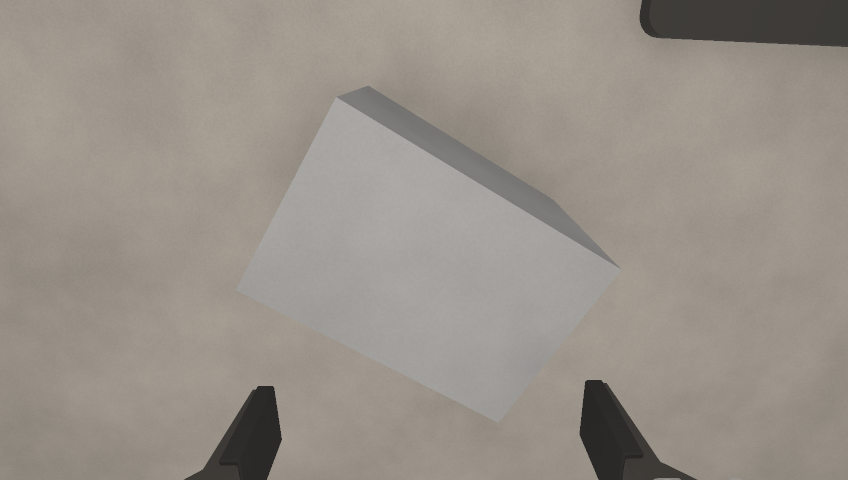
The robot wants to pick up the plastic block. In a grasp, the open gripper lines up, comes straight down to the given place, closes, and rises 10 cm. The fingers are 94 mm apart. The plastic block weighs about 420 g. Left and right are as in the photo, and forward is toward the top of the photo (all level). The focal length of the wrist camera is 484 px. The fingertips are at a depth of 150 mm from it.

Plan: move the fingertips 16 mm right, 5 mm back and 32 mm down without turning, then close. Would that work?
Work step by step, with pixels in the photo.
Open fingertips: (346, 366) and (597, 361)
Their height above the table: 52 mm
Way in: clear.
The fingers overlap it by 26 mm from their tips.
They meet a corner or a slope.
That's too steep for friction to hold.
Answer: No.

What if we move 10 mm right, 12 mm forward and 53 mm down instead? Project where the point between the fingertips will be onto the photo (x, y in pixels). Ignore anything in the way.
(452, 298)

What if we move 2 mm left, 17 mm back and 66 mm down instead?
(423, 343)

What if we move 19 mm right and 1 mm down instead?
(489, 409)

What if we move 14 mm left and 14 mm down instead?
(388, 381)
